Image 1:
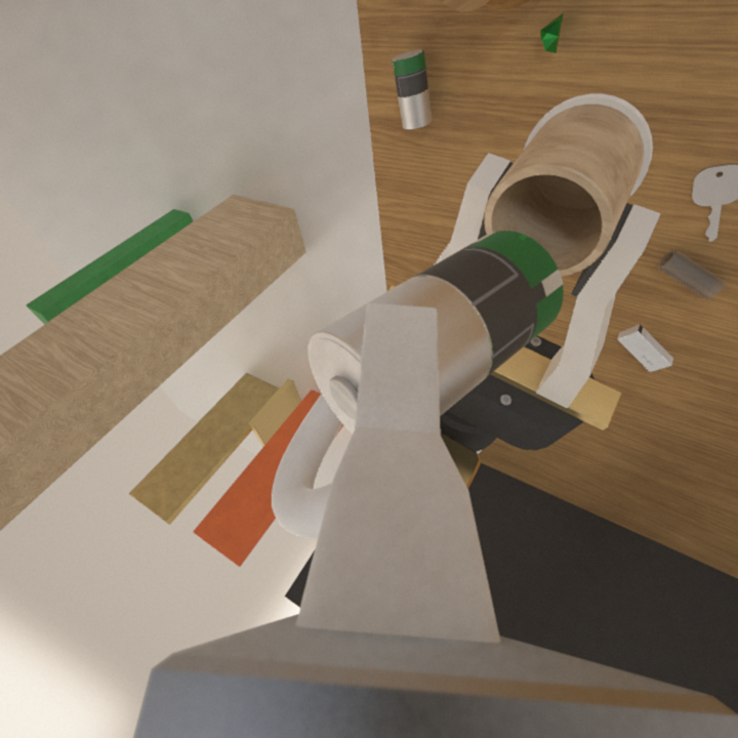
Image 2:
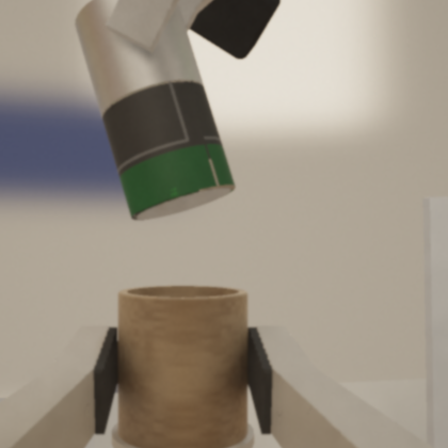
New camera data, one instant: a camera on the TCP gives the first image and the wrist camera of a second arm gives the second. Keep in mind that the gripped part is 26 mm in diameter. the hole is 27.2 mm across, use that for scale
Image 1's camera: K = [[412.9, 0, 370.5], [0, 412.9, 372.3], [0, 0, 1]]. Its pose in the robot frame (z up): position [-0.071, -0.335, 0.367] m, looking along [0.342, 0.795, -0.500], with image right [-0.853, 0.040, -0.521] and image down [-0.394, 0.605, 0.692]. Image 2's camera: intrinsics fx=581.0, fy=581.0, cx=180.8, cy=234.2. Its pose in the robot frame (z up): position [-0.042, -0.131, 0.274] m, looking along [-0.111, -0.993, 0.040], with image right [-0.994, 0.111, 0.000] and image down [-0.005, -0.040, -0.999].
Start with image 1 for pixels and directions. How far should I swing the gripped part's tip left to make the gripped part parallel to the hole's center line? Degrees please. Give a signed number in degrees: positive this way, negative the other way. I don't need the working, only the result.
17
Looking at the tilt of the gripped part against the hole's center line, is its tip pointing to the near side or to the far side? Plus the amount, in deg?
4° to the far side
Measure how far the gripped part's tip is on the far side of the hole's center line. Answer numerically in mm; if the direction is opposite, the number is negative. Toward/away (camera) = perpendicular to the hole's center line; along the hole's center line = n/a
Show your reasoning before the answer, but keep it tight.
Image 1: tip at [511, 284], hole at [542, 227]
Image 2: tip at [184, 204], hole at [182, 291]
Let g be the gap along the axis, d the offset away from image 1's camera, and s the offset to the right in image 1
s ≈ 0.5 mm
In image 1 it looks 13.8 mm out along the axis: 0.57 g + 0.82 d = 13.8
In image 2 it looks 20.5 mm out along the axis: 0.99 g - 0.1 d - 0.01 s = 20.5
Solving: g = 20.9 mm, d = 2.3 mm
=> 2.3
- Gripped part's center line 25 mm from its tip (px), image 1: [441, 333]
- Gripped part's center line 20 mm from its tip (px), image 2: [160, 126]
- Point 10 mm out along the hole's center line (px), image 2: [182, 250]
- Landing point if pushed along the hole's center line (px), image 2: [184, 292]
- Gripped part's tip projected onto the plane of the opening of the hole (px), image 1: [540, 235]
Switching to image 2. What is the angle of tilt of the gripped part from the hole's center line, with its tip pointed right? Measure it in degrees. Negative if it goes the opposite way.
17
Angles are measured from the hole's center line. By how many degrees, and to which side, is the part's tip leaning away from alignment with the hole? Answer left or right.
17 degrees, right
